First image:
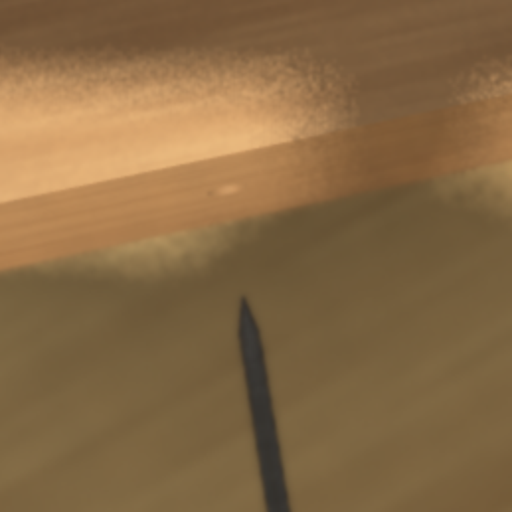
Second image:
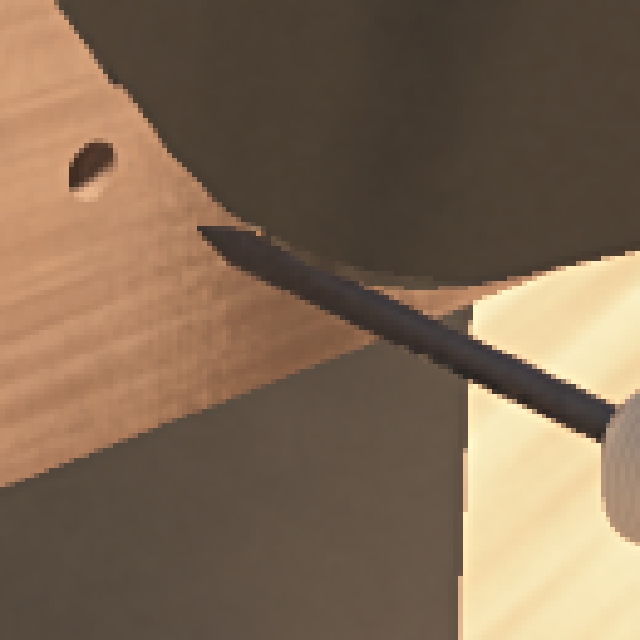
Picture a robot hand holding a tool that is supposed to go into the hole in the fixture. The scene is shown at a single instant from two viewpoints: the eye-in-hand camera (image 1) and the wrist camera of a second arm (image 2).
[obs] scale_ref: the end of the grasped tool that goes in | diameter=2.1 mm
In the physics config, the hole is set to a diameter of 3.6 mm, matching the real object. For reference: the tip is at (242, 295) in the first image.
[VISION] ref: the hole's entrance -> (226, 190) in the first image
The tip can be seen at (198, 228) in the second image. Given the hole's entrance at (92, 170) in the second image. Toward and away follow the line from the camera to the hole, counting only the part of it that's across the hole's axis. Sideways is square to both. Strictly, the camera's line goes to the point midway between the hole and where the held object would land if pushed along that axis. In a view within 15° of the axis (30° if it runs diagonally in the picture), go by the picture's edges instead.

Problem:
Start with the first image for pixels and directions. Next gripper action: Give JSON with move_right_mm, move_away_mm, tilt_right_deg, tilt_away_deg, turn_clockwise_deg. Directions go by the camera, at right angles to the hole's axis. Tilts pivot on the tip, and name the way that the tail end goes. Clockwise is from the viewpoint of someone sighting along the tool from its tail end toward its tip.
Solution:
{"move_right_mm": 0.4, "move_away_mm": -0.3, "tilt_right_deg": 2, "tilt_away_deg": 0, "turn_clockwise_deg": 0}
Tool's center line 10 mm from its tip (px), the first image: (262, 415)
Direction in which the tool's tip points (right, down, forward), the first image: [-0.17, -0.92, 0.35]
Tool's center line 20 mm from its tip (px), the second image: (449, 348)
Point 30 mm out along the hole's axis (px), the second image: (474, 341)
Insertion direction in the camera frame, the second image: [-0.72, -0.23, 0.65]
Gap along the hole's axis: 9 mm
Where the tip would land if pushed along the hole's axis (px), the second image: (85, 177)
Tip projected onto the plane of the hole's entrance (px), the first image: (222, 191)
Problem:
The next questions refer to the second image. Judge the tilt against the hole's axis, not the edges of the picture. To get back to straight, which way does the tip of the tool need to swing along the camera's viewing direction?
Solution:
Toward the camera
